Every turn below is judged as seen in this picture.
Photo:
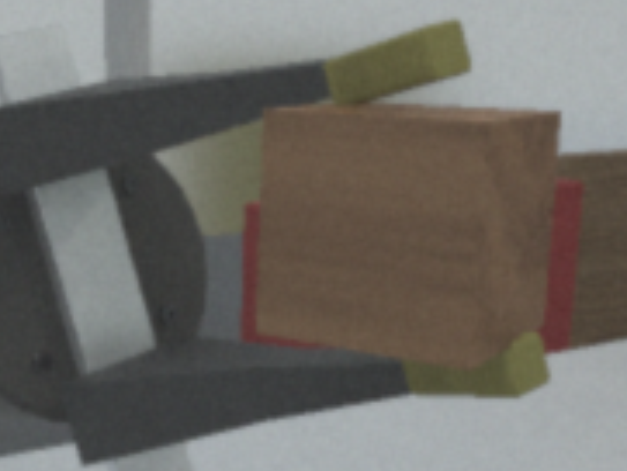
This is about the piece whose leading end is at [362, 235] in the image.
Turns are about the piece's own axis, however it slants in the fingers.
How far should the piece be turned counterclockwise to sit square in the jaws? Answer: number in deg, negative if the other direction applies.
17
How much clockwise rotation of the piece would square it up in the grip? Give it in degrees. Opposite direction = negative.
-17
